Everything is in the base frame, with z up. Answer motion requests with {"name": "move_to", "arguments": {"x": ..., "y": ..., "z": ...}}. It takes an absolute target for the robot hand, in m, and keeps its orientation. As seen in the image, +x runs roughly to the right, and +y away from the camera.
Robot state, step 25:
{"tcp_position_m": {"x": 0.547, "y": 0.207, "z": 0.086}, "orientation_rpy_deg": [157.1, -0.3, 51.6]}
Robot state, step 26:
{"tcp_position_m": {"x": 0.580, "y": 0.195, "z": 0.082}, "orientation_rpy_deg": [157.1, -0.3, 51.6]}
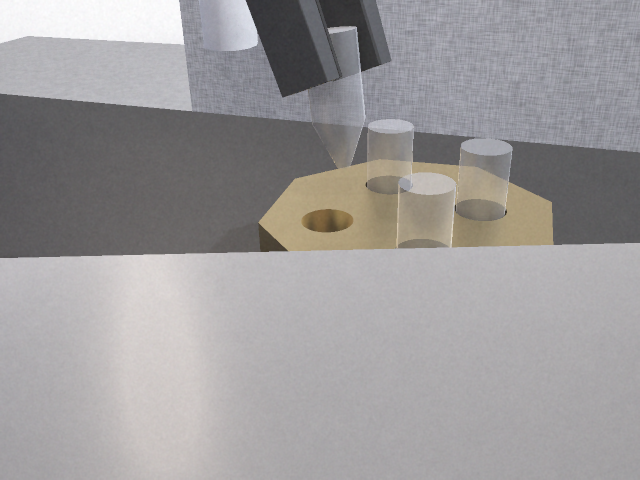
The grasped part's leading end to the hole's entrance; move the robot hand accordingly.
{"name": "move_to", "arguments": {"x": 0.573, "y": 0.200, "z": 0.057}}
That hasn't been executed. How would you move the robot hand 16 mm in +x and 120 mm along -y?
{"name": "move_to", "arguments": {"x": 0.596, "y": 0.075, "z": 0.082}}
